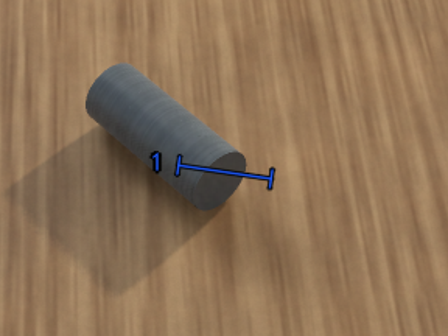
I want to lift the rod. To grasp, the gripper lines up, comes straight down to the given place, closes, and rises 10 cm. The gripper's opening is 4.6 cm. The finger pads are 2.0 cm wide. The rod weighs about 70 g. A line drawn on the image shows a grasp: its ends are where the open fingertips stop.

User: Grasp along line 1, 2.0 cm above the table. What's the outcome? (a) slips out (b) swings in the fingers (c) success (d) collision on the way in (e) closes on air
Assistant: d
